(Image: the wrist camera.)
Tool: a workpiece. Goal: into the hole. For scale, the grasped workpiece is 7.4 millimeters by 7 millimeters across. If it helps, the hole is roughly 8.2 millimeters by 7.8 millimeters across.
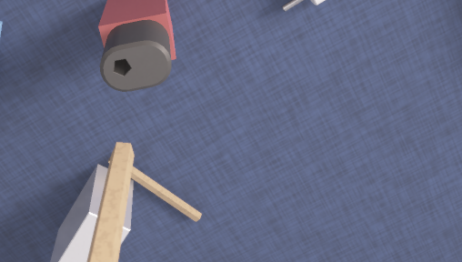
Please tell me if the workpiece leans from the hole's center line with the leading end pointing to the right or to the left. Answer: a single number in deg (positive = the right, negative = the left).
2

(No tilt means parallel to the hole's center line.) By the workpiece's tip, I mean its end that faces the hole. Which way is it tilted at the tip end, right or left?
right

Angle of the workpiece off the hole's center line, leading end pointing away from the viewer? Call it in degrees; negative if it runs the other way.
-1

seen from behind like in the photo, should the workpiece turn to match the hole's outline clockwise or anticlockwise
anticlockwise

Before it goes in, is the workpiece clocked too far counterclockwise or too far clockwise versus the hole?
clockwise

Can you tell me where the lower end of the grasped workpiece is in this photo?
[123, 151]

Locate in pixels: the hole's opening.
[121, 67]

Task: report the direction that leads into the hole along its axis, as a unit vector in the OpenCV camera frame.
[-0.10, -0.39, 0.91]

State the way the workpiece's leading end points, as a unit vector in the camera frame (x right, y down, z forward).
[-0.06, -0.40, 0.91]

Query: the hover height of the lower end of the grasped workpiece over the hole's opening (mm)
80.7 mm

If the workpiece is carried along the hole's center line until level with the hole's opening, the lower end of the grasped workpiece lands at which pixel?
[131, 69]

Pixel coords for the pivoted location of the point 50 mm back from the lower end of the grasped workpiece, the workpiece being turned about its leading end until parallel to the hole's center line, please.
[113, 244]

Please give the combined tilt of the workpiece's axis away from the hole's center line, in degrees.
3°
